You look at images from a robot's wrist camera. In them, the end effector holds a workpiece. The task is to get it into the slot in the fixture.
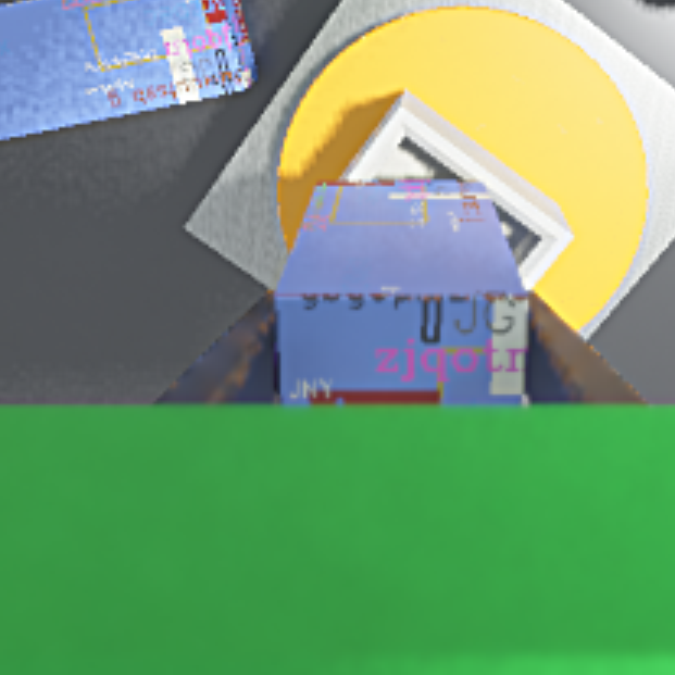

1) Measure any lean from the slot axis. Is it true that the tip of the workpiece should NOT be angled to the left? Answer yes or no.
yes
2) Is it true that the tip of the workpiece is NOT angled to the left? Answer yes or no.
no
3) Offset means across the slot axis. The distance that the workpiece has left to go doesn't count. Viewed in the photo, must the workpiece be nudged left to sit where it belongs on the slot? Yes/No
No
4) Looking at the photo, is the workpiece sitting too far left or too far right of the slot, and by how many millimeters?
Too far left, 6.9 mm
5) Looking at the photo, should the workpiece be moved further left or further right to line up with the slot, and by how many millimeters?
Further right, 6.9 mm
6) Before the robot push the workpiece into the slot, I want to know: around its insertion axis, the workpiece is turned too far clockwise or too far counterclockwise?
Too far counterclockwise
